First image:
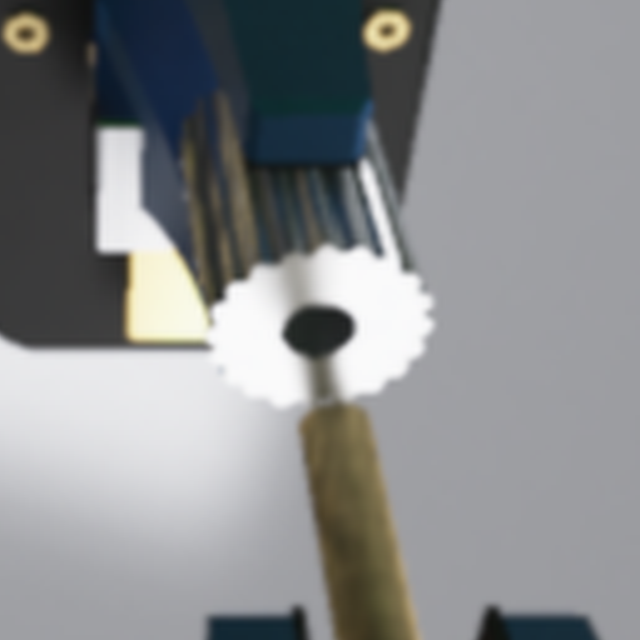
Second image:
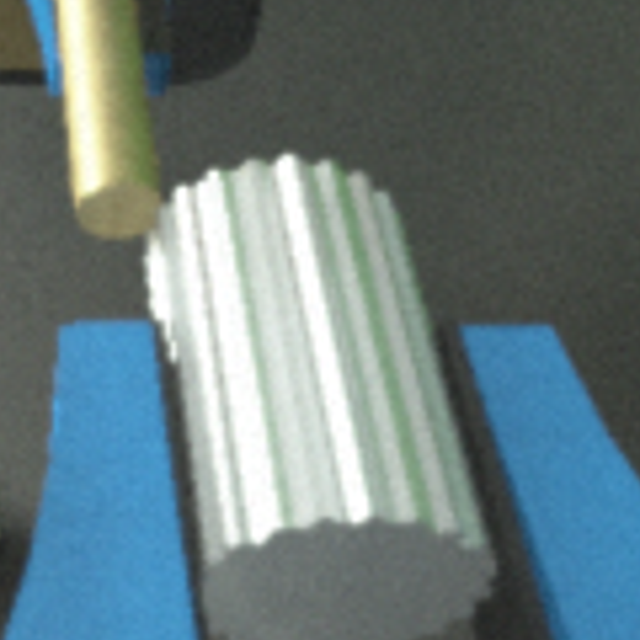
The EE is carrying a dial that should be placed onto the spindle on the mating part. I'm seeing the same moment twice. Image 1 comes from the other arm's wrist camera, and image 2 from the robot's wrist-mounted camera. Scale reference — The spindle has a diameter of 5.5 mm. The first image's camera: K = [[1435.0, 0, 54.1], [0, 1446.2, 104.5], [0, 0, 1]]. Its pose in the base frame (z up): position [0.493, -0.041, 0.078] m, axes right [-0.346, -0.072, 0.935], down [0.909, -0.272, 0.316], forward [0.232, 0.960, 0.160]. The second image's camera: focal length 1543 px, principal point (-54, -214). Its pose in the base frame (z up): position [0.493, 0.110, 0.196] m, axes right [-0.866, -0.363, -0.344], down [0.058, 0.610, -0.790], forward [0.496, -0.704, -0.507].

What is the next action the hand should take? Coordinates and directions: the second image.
Move the dial 9.1 mm left and 4.1 mm towards the camera. Then push it straight on.
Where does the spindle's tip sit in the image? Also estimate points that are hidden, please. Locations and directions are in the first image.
(334, 425)
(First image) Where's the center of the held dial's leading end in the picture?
(319, 330)
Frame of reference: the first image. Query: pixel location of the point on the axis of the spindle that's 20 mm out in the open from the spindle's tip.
(298, 242)
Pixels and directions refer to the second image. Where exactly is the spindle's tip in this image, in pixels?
(119, 210)
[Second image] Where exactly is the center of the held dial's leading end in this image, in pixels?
(271, 237)
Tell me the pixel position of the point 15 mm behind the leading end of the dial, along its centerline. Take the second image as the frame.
(316, 467)
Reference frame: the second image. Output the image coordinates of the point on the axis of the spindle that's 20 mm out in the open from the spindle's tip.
(154, 525)
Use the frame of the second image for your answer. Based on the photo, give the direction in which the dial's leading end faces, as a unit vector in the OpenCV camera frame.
[0.00, -0.62, 0.79]
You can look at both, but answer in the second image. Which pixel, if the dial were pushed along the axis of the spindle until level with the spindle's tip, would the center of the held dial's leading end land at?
(270, 232)
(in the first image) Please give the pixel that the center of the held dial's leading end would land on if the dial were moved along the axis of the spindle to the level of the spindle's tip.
(319, 334)
